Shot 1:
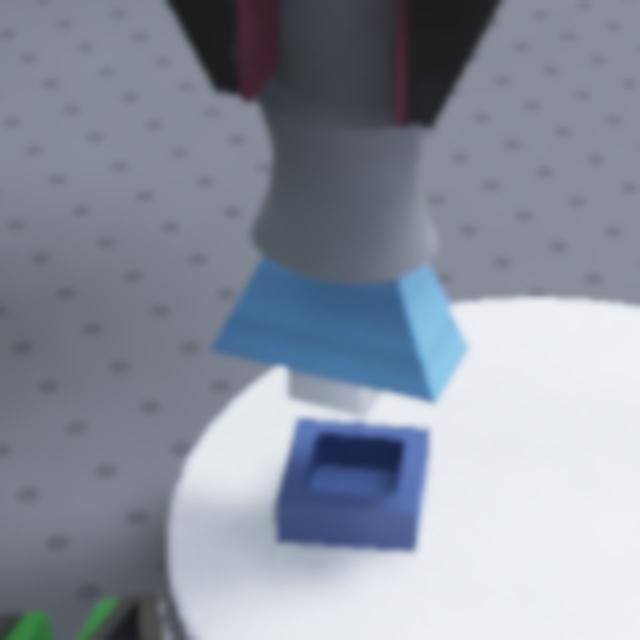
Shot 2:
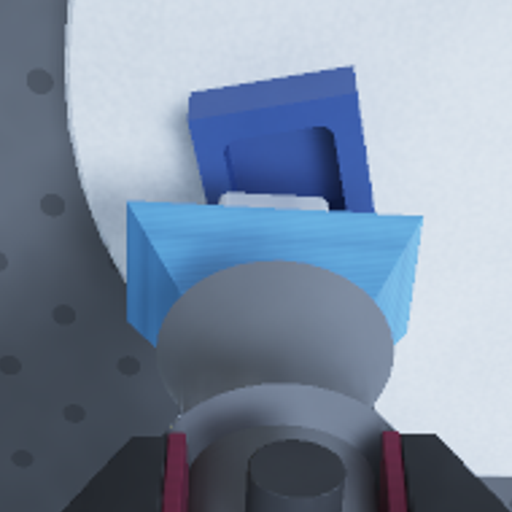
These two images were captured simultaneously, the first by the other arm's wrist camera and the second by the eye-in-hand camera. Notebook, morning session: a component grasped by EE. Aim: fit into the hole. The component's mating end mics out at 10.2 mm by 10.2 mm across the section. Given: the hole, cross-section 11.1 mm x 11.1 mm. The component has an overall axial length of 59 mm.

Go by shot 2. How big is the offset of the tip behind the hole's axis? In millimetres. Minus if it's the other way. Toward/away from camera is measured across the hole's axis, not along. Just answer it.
0
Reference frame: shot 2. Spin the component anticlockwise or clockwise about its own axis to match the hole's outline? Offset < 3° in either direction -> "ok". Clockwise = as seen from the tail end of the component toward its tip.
Anticlockwise
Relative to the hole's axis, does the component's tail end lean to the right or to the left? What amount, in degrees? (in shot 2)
1° right
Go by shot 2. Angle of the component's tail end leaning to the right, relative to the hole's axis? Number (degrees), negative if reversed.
1
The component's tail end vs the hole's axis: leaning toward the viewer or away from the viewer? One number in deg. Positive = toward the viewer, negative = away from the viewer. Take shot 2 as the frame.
1
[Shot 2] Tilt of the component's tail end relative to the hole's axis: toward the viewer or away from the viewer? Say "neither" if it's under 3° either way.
neither
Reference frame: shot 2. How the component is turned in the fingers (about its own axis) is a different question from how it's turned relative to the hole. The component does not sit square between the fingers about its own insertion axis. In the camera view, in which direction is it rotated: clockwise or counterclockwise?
Clockwise
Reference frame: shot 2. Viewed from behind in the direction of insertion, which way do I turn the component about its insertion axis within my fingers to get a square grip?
Anticlockwise
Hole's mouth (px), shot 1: (355,463)
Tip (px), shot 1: (341,387)
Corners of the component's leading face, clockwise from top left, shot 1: (317,355), (395,374), (366,420), (285,400)
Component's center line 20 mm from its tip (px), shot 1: (344,236)
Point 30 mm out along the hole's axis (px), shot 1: (354,248)
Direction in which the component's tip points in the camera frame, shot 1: [-0.11, 0.77, 0.63]
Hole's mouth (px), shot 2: (286,183)
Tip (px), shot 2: (270,241)
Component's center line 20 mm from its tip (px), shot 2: (275,356)
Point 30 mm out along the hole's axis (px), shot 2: (290,352)
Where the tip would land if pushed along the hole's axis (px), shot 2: (270,185)
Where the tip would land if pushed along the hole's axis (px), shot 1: (342,461)
